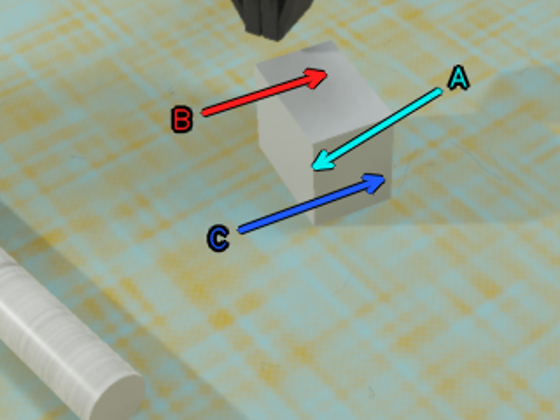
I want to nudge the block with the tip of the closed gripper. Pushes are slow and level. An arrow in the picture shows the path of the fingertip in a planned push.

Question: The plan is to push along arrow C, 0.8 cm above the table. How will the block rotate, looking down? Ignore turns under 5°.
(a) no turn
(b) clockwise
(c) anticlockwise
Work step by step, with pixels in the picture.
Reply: The push goes from (240, 230) to (380, 179).
In the picture, it goes mostly right.
The center of mass is at (323, 131). Projected to the push's height, it's at (323, 151).
The push's line passes below the center of mass.
Pushing right, below the center of mass, turns it counterclockwise.
Answer: c
